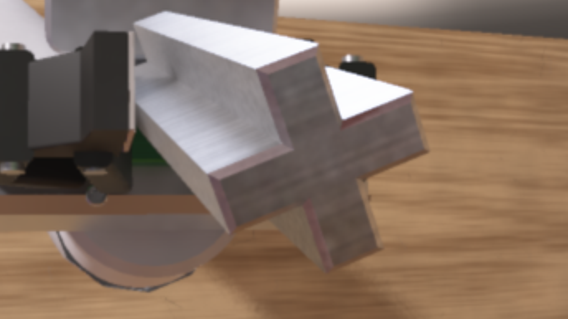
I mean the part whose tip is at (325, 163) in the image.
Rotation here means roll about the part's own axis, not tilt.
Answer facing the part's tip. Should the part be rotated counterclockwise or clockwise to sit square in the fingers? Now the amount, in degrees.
clockwise, 22°

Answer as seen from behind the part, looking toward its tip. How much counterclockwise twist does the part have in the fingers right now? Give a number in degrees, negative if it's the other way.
-22
